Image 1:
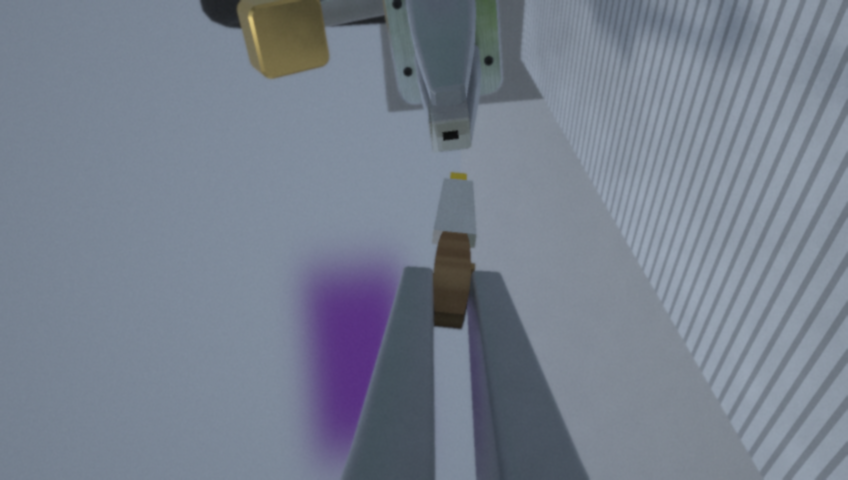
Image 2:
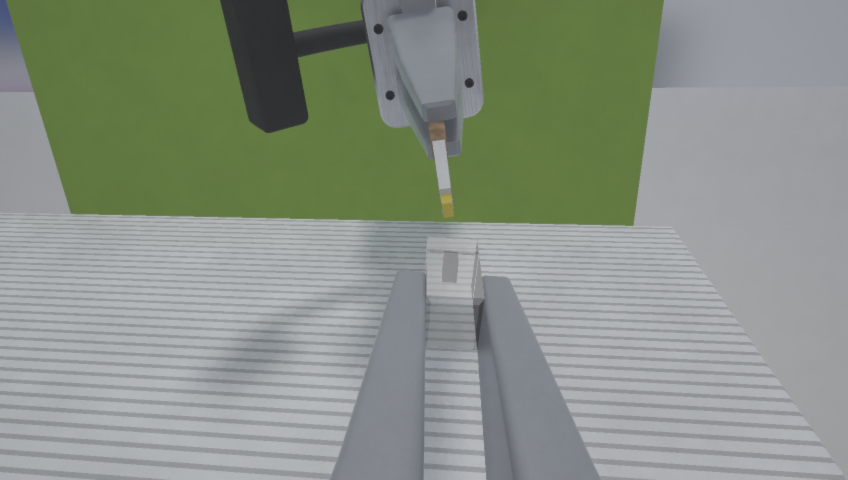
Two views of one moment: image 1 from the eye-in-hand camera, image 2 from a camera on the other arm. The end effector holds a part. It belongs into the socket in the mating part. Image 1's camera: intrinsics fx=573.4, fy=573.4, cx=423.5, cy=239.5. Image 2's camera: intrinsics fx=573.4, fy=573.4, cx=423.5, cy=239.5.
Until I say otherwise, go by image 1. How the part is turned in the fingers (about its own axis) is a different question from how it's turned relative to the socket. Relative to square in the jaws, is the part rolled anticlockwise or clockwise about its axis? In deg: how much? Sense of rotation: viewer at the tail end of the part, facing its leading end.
0°
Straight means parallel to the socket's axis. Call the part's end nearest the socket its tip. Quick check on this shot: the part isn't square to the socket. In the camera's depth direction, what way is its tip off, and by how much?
Away from the camera, 3°
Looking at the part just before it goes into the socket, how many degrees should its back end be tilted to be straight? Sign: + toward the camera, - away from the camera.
-3°
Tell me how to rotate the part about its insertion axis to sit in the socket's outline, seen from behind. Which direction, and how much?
Counterclockwise, 12 degrees
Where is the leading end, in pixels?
(458, 176)
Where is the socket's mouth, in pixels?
(450, 135)
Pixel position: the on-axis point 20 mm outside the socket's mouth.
(452, 163)
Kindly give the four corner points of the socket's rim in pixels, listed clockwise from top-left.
(442, 131), (458, 129), (459, 139), (443, 141)
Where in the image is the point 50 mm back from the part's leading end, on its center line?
(451, 277)
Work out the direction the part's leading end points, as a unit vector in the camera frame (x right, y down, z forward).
[0.08, -0.54, 0.84]
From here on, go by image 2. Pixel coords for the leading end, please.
(447, 210)
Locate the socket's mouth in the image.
(449, 261)
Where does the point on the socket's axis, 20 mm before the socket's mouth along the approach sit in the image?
(448, 220)
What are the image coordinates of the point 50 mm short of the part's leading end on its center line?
(437, 134)
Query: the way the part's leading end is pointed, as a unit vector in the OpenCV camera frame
[0.04, 0.57, -0.82]
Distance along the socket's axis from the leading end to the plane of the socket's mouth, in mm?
28 mm
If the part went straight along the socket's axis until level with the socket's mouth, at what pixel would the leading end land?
(450, 266)
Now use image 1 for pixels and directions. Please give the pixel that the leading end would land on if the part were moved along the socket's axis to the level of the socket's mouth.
(454, 135)
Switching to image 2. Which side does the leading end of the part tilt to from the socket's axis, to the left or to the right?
Right
